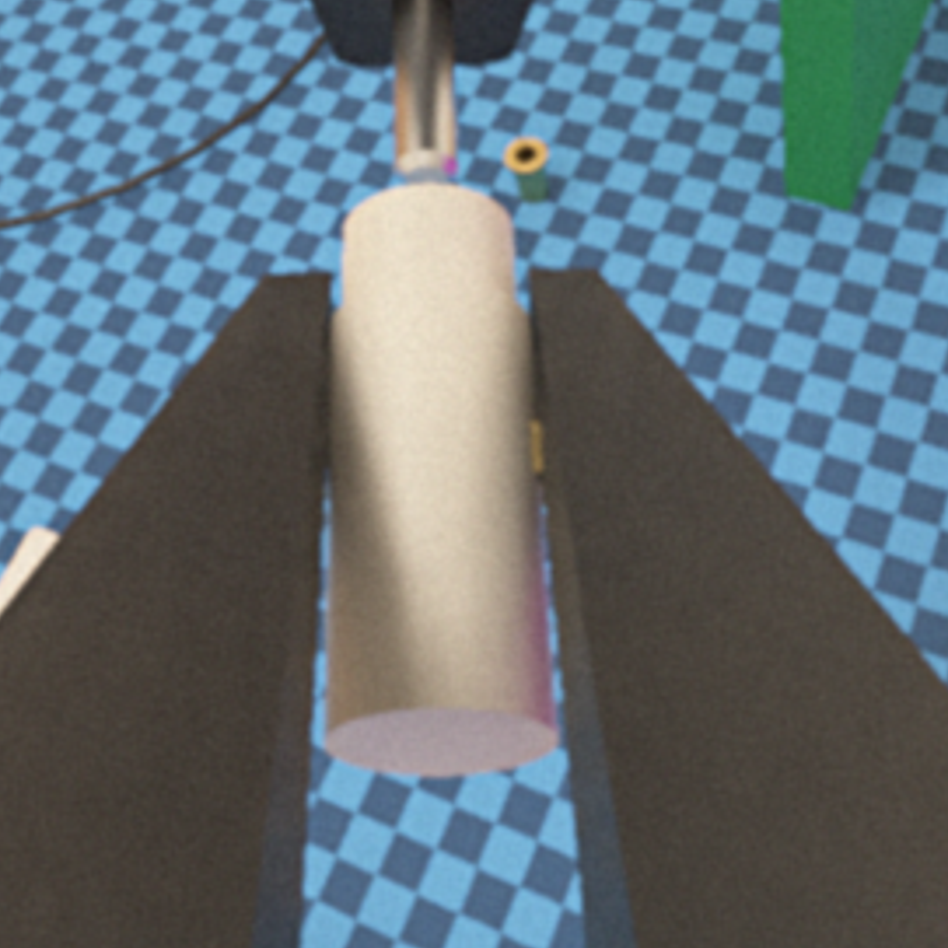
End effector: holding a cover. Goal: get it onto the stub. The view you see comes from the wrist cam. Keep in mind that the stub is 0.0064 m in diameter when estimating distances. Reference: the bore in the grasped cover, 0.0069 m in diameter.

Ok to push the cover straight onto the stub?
Yes. It's lined up and straight, so slide it straight on.
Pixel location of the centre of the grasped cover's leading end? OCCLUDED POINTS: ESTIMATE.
(427, 230)
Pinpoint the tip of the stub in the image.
(426, 178)
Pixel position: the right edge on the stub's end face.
(448, 178)
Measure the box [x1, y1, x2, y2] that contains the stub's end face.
[405, 165, 448, 191]
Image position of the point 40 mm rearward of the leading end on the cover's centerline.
(438, 647)
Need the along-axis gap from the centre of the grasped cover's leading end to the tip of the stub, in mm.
6.1 mm
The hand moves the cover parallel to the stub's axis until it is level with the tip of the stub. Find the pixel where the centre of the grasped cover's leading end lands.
(426, 178)
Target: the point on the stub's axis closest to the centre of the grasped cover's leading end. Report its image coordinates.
(427, 230)
